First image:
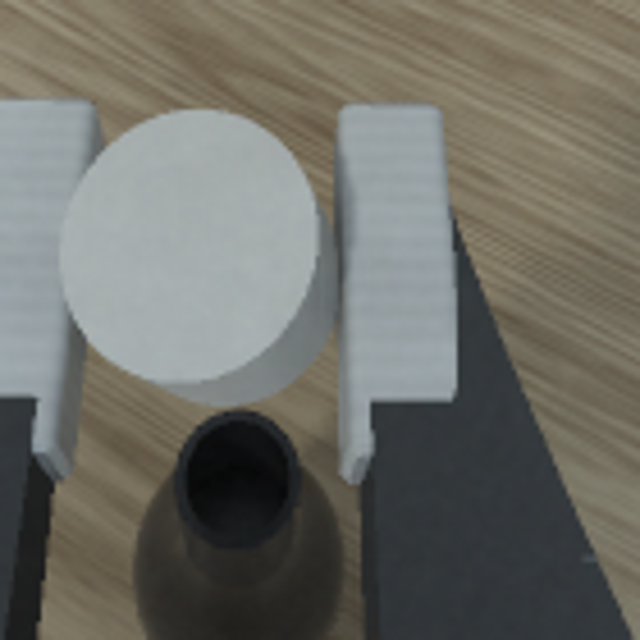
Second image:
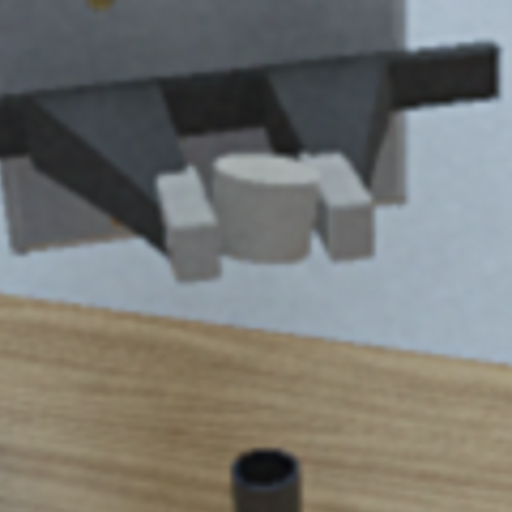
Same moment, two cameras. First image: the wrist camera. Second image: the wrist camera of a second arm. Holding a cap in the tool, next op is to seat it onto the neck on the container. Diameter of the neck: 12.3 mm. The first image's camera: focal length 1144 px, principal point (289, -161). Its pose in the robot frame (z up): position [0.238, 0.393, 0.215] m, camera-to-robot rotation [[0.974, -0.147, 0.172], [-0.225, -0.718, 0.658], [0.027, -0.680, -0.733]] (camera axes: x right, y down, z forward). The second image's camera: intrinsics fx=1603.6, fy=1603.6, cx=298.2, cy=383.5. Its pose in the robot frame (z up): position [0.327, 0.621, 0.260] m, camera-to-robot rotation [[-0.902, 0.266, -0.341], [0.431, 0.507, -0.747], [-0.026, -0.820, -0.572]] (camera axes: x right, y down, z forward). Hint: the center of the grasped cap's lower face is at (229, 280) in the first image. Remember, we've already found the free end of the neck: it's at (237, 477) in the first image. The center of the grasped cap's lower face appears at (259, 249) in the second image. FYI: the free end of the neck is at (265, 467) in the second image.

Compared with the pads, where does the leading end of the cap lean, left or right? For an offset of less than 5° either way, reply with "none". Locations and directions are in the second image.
left
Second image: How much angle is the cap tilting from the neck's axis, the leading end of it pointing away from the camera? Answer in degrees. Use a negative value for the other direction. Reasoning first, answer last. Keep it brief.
If it were straight, the cap would be seen about 60° from end-on
It's seen about 73° from end-on
Its upper end leans 73 - 60 = 13° farther from the camera, so its leading end points closer to the camera
So: -13
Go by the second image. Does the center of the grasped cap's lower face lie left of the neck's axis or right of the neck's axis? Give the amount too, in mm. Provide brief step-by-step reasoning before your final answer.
Leading end at (259, 249), neck at (265, 467)
Gap along the axis ≈ 43.5 mm
Pushed straight on, it lands at (269, 473)
Its miss has a component of 3.8 px right
Scale that way ≈ 5.92 px/mm
Offset = 3.8 / 5.92 = 0.6 mm
So: right, 0.6 mm
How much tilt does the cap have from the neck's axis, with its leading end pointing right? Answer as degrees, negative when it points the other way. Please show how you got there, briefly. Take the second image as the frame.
Leading end at (259, 249)
10 mm back along its center line: (266, 186)
If it were straight, that would be at (256, 191)
The difference has a component of 9.7 px right
At about 6.66 px/mm, that's 9.7 / 6.66 = 1.5 mm
Its upper end leans asin(1.5 / 10) = 9° that way, so its leading end points left
So: -9
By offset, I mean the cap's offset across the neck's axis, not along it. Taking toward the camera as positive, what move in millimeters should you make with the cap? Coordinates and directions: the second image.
-1.5 mm
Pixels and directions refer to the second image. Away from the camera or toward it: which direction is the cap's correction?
Away from the camera.
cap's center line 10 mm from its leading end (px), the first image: (197, 247)
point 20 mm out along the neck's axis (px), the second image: (260, 370)
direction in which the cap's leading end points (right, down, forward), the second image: [-0.11, 0.92, 0.37]
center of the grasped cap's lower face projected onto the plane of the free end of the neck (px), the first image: (234, 458)
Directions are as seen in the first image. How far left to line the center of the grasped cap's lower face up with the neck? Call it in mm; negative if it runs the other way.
-0.4
